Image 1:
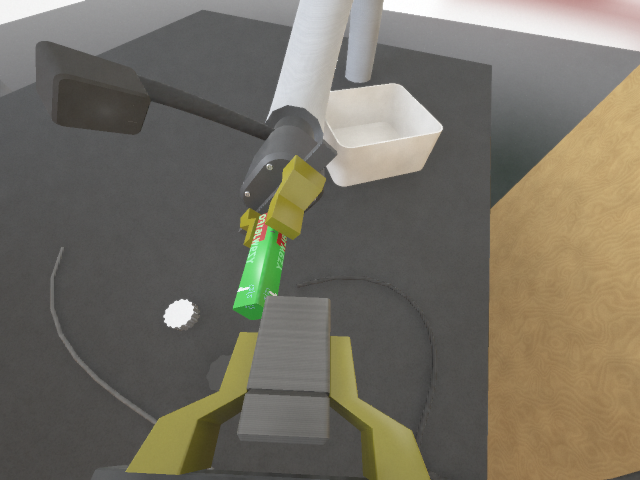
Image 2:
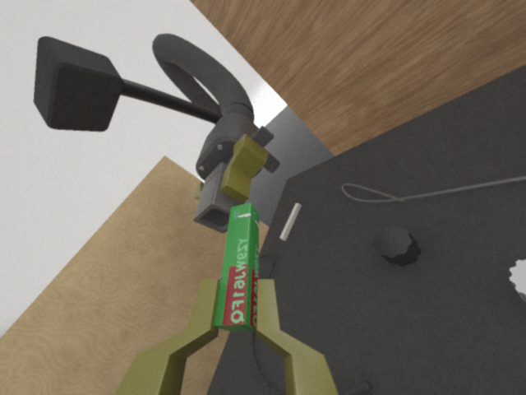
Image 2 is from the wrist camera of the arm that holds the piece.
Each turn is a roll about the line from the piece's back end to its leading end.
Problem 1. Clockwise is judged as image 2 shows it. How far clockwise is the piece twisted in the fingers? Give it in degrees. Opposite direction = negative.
-22

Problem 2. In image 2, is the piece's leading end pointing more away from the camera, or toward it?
away

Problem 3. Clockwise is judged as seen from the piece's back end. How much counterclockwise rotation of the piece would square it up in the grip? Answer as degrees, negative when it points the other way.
-22

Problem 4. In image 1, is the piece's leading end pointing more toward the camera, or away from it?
toward

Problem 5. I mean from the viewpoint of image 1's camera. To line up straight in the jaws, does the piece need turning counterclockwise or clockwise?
counterclockwise
